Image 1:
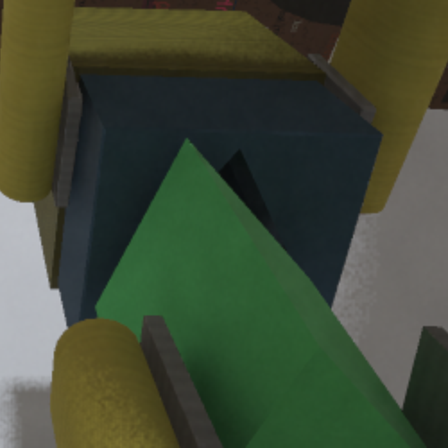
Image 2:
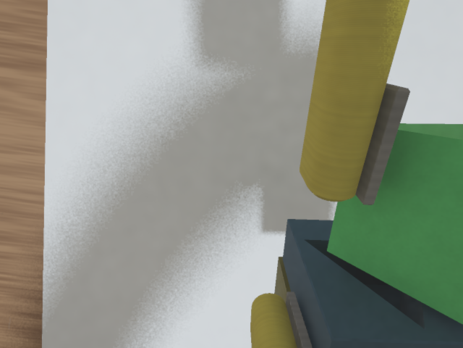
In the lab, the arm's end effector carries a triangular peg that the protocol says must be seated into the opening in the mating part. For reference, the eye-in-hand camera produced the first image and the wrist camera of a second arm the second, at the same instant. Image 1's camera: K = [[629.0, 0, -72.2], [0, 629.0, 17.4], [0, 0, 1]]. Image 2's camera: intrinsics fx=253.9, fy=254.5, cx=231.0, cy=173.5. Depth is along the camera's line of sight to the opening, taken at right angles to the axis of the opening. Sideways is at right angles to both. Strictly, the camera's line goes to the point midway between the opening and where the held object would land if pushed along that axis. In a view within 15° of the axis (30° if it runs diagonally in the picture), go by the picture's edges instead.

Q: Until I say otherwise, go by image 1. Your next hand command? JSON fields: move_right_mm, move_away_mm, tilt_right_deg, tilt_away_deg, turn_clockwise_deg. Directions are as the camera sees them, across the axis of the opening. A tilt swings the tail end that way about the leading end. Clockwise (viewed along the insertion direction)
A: {"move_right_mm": 1.8, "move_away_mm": 6.5, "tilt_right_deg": 1, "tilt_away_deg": 1, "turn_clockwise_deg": 13}
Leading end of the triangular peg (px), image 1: (196, 245)
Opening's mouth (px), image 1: (216, 258)
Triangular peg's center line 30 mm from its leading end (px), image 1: (284, 418)
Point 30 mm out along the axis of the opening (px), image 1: (312, 429)
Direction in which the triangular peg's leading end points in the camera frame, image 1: [0.05, -0.34, 0.94]
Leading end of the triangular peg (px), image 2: (403, 267)
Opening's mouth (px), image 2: (375, 262)
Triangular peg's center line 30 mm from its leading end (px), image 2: (439, 165)
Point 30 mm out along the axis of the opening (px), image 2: (401, 168)
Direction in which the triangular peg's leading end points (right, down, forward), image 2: [-0.04, 0.93, 0.36]
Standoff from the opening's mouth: 2.4 mm
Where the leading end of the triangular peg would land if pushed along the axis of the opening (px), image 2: (401, 274)
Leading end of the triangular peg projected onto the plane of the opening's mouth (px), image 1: (191, 235)
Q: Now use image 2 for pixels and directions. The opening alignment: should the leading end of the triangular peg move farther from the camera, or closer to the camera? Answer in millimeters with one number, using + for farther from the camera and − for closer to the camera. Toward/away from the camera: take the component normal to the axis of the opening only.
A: 0.6
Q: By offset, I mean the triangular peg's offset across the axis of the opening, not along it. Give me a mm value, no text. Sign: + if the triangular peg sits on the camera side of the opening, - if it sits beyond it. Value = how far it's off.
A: 0.6
